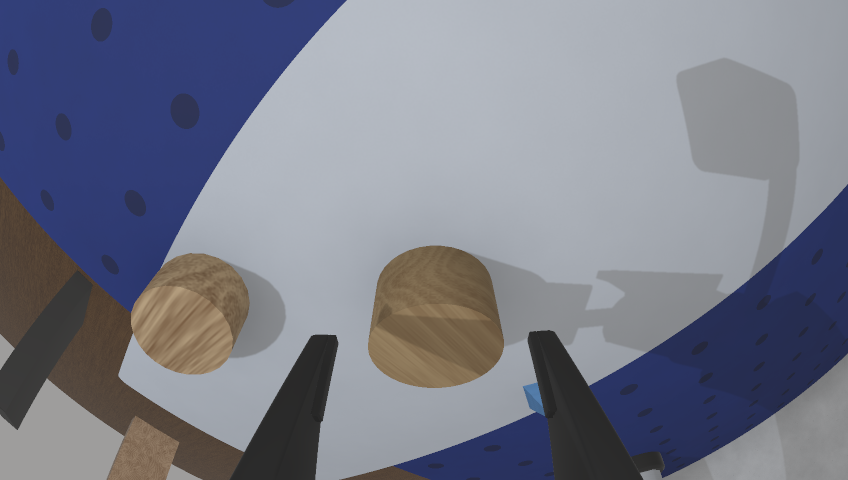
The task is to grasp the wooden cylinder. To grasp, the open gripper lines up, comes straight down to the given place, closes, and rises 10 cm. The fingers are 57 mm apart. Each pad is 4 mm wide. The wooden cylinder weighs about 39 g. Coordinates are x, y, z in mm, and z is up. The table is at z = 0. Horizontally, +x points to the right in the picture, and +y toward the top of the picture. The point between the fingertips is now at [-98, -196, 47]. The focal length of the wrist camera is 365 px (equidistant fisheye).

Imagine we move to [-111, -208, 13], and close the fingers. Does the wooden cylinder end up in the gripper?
No.

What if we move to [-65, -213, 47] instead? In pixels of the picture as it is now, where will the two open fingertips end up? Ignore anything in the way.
[446, 372] and [606, 359]

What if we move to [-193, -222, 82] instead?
[109, 421] and [222, 455]

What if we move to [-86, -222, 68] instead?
[378, 440] and [555, 431]

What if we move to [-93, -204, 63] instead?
[348, 398] and [547, 392]

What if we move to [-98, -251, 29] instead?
[365, 386] and [494, 384]
